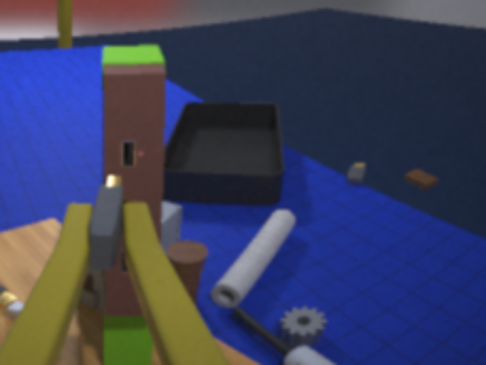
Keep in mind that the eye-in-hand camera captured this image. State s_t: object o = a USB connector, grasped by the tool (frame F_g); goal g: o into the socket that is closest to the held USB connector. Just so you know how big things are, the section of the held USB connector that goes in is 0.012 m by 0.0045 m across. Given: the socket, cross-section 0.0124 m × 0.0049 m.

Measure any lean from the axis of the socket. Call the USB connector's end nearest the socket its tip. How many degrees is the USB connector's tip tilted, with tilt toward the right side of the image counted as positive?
6.1°
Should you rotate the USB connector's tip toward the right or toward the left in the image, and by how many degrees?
Toward the left, 6.1°
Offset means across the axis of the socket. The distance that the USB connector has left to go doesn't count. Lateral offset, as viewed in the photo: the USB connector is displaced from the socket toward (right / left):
Left
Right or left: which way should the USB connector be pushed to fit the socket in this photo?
It should be pushed to the right.
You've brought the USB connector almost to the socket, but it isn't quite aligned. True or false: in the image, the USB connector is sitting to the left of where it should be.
True
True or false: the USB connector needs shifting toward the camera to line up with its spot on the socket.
False
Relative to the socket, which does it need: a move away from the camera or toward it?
away
